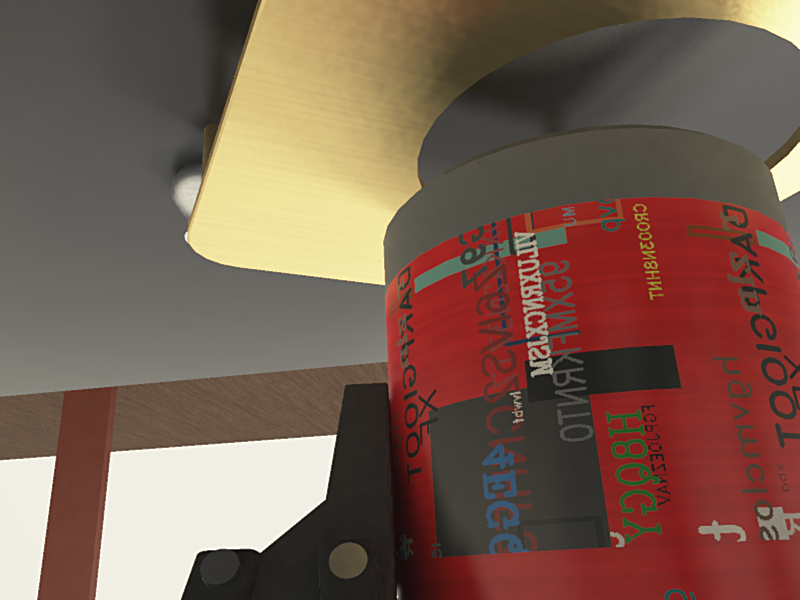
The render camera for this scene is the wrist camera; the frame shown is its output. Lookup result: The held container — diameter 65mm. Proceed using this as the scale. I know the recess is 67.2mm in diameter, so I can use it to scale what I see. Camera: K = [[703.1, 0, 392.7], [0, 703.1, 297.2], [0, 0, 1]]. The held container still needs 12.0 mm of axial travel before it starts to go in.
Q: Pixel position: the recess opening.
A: (605, 157)
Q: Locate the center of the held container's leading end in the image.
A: (567, 227)
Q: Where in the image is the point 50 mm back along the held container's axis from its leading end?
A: (611, 526)
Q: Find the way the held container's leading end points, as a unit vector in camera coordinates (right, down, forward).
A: [-0.04, -0.93, 0.37]
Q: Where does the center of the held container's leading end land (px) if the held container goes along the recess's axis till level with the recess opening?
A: (558, 169)
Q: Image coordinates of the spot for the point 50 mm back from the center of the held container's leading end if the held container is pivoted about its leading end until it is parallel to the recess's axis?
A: (611, 526)
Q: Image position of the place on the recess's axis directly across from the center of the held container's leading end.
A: (616, 217)
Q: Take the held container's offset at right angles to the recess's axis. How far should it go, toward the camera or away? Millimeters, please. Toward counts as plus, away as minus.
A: +1 mm
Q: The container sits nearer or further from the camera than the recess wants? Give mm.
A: Further, 1 mm.
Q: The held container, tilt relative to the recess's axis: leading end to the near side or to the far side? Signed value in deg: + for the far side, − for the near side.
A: 0
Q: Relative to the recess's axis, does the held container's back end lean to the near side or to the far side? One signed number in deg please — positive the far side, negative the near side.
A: 0
